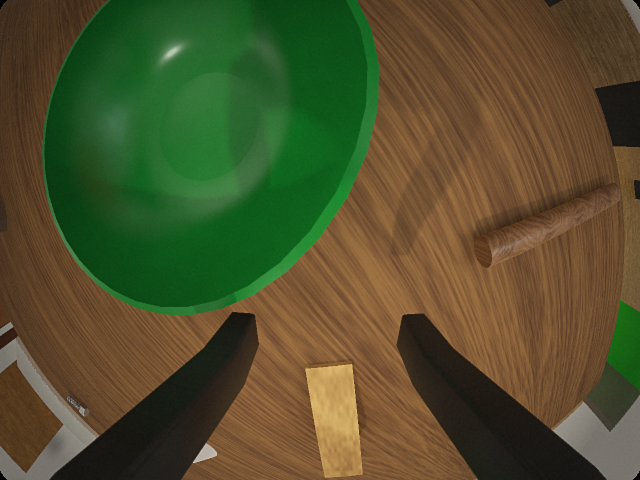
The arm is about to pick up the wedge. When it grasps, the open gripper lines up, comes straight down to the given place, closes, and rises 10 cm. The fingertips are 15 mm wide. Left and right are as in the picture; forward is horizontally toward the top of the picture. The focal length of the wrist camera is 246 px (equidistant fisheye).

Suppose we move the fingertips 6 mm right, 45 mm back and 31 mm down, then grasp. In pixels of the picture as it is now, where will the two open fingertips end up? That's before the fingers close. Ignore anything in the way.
[290, 363] and [382, 363]

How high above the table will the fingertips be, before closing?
8 mm

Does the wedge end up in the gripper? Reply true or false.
false
